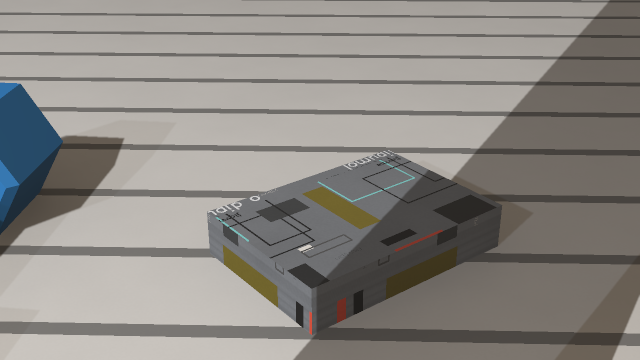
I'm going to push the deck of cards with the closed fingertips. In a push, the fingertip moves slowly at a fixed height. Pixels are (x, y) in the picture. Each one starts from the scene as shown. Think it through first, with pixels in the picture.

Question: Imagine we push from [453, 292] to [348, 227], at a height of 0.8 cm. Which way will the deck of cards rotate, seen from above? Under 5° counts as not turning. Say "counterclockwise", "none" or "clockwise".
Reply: Center of mass: [355, 229]
Looking along the push, its line passes 0.1 cm left of the center of mass.
That leaves almost no lever to turn it.
Answer: none

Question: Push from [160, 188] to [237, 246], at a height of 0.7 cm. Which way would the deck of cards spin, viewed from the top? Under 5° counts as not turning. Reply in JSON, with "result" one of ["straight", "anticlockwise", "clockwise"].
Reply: Center of mass: [355, 229]
Looking along the push, its line passes 3.7 cm right of the center of mass.
Pushing on the right turns it counterclockwise.
Answer: {"result": "anticlockwise"}

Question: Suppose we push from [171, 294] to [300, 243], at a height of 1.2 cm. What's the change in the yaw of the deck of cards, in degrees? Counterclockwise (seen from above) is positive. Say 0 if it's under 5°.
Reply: Center of mass: [355, 229]
Looking along the push, its line passes 0.1 cm right of the center of mass.
That leaves almost no lever to turn it.
Answer: 0

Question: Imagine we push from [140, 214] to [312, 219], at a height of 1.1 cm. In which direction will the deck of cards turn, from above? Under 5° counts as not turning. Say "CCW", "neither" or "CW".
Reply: Center of mass: [355, 229]
Looking along the push, its line passes 0.1 cm left of the center of mass.
The fingertip meets that side 49° from head-on, so it slides along it, and the force ends up right of the center of mass.
That turns it counterclockwise.
Answer: CCW

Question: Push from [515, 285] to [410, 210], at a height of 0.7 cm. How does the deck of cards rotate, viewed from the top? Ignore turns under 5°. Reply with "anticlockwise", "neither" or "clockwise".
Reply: Center of mass: [355, 229]
Looking along the push, its line passes 2.5 cm right of the center of mass.
Pushing on the right turns it counterclockwise.
Answer: anticlockwise

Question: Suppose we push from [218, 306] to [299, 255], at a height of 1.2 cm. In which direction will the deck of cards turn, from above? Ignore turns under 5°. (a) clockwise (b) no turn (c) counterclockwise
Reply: Center of mass: [355, 229]
The line of the push goes through the center of mass.
That leaves almost no lever to turn it.
Answer: b

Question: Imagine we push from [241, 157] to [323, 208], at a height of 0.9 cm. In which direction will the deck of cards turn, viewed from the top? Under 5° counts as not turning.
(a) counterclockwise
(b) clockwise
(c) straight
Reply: Center of mass: [355, 229]
The line of the push goes through the center of mass.
That leaves almost no lever to turn it.
Answer: c
